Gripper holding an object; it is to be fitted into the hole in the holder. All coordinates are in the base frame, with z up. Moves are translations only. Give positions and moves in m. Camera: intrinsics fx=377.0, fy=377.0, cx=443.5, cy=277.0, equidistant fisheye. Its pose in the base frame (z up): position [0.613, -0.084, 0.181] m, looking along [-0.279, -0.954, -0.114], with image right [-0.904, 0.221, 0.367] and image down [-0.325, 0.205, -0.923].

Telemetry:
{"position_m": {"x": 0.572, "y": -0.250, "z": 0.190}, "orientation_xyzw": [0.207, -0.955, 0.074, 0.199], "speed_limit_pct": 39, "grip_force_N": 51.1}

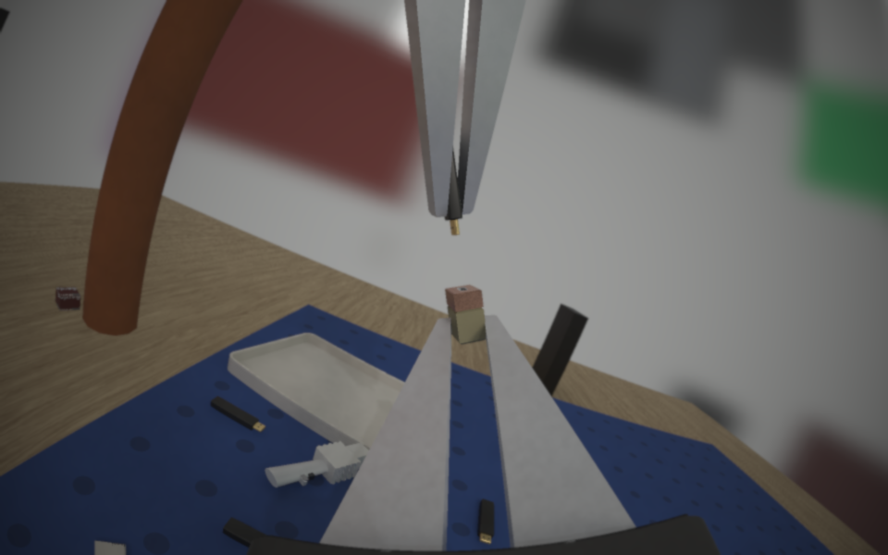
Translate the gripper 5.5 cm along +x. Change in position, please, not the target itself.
{"x": 0.055, "y": 0.000, "z": 0.000}
